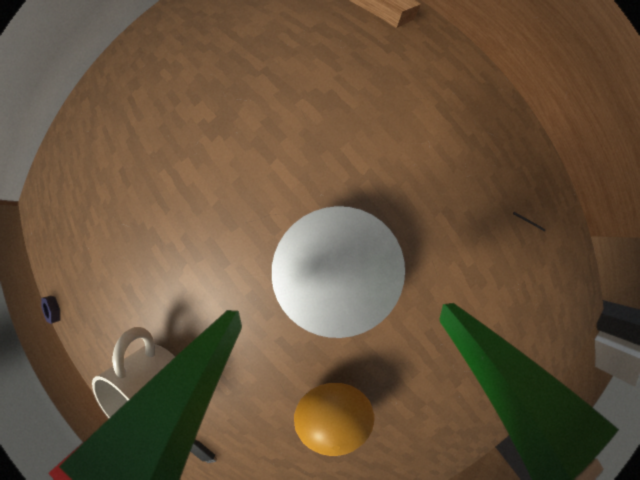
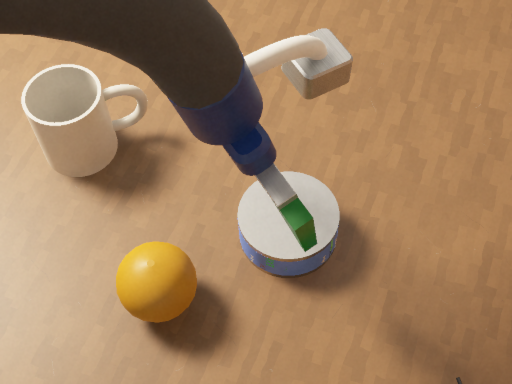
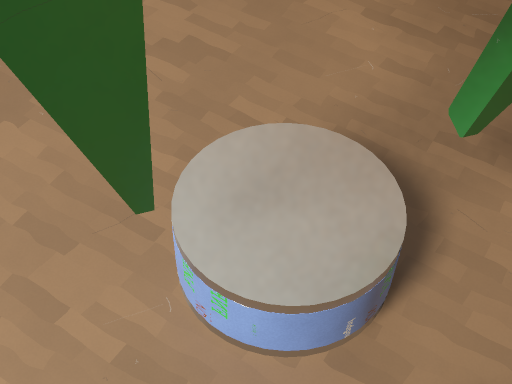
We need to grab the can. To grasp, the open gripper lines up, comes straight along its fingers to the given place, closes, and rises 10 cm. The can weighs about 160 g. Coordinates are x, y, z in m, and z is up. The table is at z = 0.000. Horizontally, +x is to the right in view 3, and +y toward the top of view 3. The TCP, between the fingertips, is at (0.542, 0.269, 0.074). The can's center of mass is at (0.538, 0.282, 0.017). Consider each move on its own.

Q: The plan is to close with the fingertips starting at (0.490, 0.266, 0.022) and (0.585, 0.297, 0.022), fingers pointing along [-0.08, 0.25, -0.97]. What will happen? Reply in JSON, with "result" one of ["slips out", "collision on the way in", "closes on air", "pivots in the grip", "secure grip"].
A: {"result": "secure grip"}

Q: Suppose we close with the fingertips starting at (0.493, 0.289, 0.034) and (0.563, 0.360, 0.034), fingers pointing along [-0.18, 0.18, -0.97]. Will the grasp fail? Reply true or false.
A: true

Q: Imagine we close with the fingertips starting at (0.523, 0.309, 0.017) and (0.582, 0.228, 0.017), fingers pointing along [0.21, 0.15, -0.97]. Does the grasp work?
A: No

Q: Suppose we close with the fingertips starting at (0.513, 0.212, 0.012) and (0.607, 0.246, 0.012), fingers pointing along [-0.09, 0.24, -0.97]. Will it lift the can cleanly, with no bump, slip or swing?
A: No.

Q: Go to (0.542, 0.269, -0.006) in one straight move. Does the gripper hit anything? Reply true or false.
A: true

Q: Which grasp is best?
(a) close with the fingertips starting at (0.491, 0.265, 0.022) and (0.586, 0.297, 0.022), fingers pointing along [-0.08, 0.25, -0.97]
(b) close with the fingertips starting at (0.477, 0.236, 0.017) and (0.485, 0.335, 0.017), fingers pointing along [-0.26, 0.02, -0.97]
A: (a)

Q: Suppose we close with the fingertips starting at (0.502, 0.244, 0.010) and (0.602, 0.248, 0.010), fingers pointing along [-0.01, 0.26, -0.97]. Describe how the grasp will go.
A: A finger catches its edge, and pushes it aside.

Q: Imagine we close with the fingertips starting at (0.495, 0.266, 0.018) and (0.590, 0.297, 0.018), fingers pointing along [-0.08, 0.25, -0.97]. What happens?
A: It's held firmly, and lifts cleanly.

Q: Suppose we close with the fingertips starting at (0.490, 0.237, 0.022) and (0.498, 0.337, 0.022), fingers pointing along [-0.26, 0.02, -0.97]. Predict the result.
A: A finger catches its edge, and pushes it aside.

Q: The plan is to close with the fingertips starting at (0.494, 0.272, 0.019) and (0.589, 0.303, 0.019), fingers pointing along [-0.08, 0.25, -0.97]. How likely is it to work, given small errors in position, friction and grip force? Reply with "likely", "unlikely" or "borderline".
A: likely

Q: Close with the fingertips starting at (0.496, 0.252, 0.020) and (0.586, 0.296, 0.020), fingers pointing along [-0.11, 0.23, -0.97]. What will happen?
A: It's held firmly, and lifts cleanly.

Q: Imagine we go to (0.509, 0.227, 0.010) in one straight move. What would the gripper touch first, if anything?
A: The can
